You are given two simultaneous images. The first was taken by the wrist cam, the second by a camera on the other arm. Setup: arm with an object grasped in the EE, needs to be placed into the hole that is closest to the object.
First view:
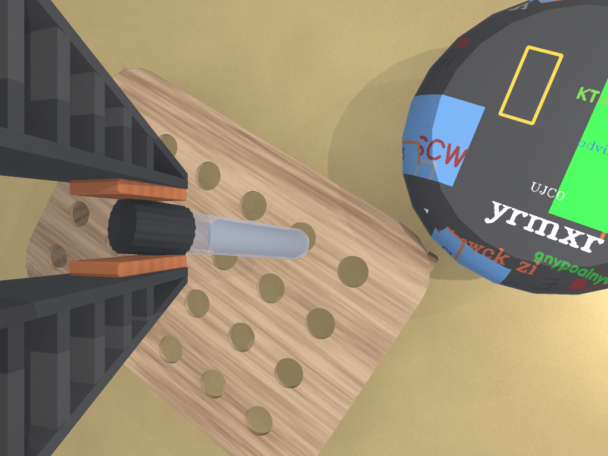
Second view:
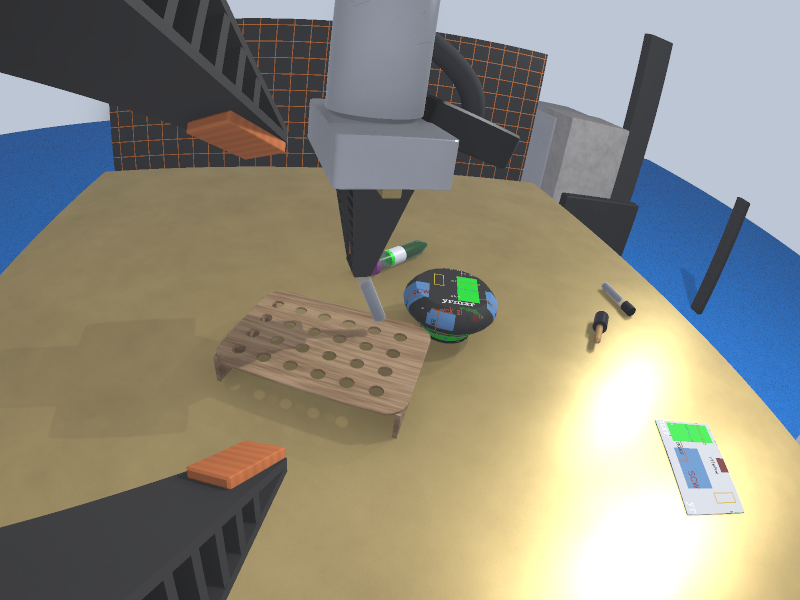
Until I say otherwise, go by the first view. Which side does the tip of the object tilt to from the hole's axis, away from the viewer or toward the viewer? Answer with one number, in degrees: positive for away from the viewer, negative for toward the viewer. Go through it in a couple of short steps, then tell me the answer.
If it were straight, the object would be seen about 17° from end-on
It's seen about 40° from end-on
Its back end leans 40 - 17 = 23° away from the viewer, so its tip points toward the viewer
Final answer: -23

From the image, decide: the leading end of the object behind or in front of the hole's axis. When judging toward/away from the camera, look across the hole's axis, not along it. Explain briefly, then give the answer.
The first view: tip at x=298, y=244, hole at x=300, y=237
The second view: tip at x=380, y=318, hole at x=374, y=330
Let g be the gap along the axis, d the offset away from the first view's camera, and s the offset downward in the first view
s ≈ 2.0 mm
In the first view it looks 0.8 mm out along the axis: 0.29 g + 0.96 d - 0.02 s = 0.8
In the second view it looks 8.1 mm out along the axis: 0.8 g - 0.25 d - 0.55 s = 8.1
Solving: g = 10.8 mm, d = -2.4 mm
Final answer: in front

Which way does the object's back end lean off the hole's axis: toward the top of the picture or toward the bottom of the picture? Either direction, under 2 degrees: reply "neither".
up
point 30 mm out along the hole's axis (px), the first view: x=264, y=240
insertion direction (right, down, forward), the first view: [0.28, 0.00, 0.96]
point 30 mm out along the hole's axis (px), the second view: x=378, y=293
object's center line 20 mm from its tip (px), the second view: x=370, y=295
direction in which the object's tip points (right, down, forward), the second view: [0.29, 0.79, 0.54]
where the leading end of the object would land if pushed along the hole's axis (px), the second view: x=378, y=331
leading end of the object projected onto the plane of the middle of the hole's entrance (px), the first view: x=309, y=243
